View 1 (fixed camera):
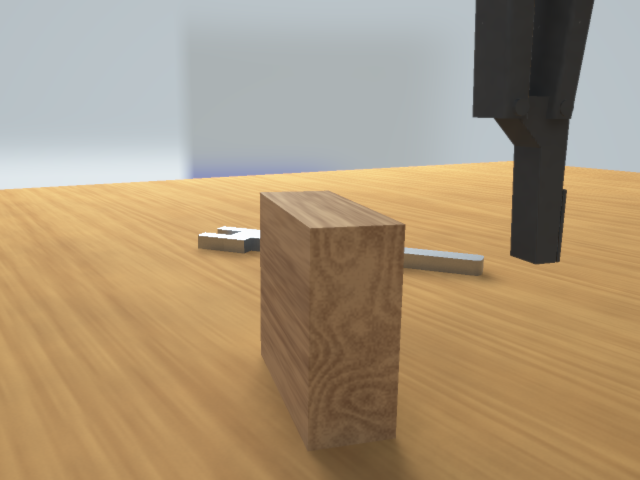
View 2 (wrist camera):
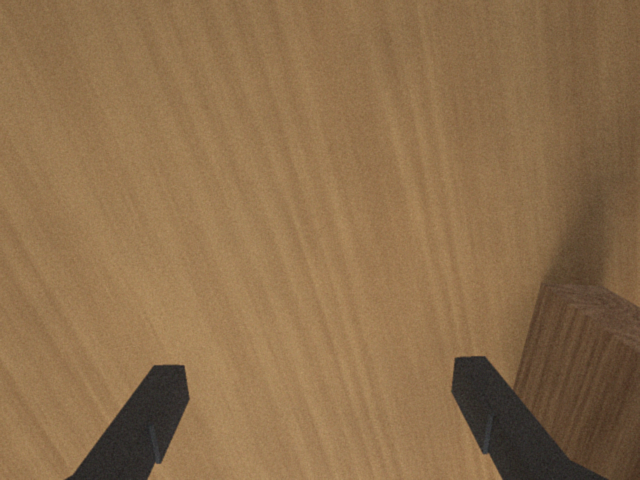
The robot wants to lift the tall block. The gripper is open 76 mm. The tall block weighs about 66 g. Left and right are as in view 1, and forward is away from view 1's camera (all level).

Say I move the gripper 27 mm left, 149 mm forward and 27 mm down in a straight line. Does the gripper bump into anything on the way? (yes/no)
no
